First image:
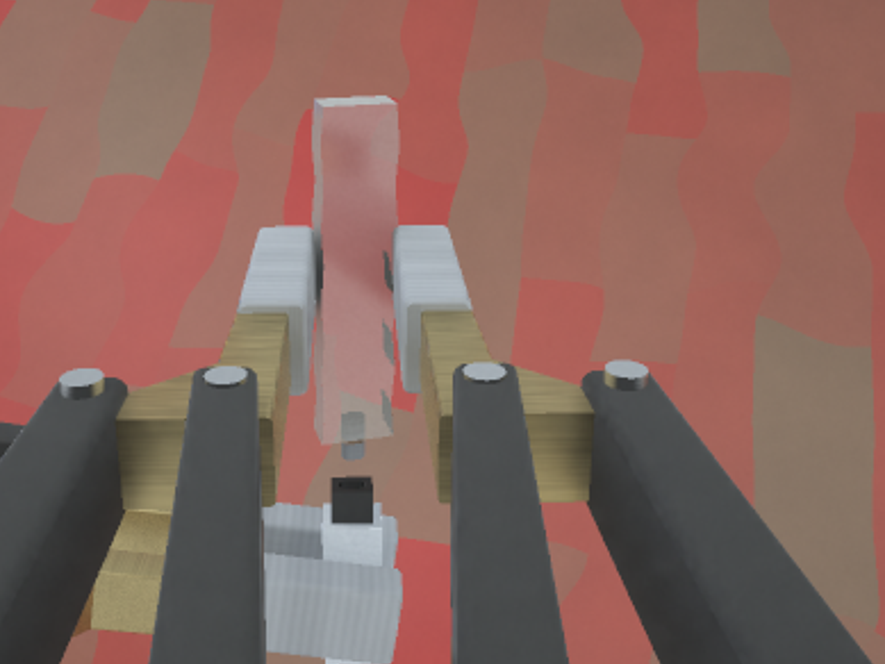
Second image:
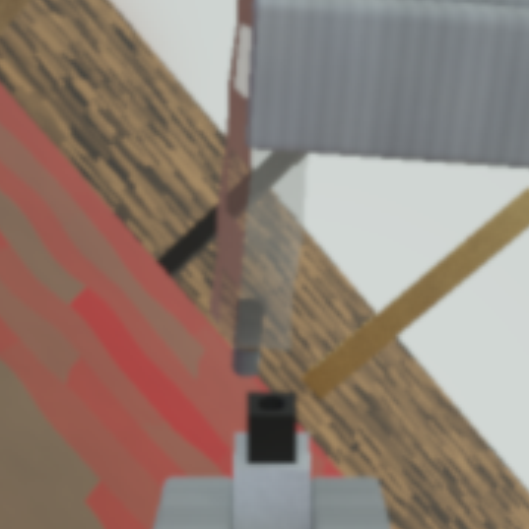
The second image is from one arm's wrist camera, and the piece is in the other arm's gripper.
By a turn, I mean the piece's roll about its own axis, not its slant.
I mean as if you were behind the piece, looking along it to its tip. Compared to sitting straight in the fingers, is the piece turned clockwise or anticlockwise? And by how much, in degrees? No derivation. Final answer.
15 deg anticlockwise
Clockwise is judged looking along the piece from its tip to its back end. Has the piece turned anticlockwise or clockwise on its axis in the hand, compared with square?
Clockwise
